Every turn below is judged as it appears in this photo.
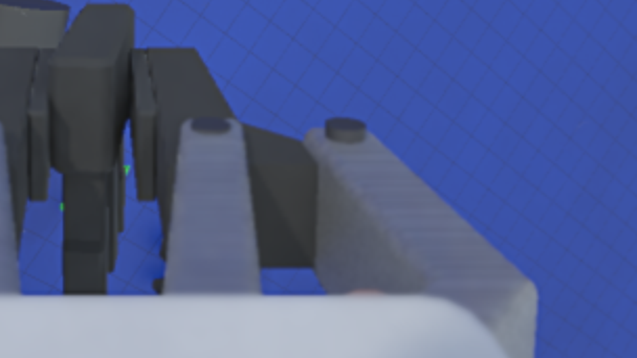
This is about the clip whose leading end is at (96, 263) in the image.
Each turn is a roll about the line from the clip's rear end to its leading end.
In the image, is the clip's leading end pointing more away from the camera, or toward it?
Away
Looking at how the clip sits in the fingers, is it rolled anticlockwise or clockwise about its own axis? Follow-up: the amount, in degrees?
7.4 degrees clockwise
